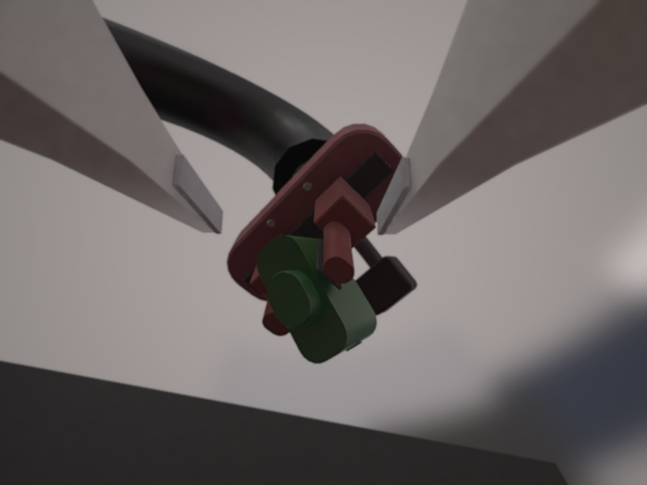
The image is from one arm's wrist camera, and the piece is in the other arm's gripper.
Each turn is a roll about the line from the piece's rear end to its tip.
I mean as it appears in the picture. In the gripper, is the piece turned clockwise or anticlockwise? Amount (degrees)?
6° clockwise
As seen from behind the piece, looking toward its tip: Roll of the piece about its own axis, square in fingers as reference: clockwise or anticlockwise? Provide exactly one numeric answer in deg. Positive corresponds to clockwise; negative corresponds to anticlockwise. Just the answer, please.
-6
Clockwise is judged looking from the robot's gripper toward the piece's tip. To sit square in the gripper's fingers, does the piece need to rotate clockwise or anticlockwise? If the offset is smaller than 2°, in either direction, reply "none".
Clockwise
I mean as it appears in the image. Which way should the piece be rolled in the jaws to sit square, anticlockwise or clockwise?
Anticlockwise
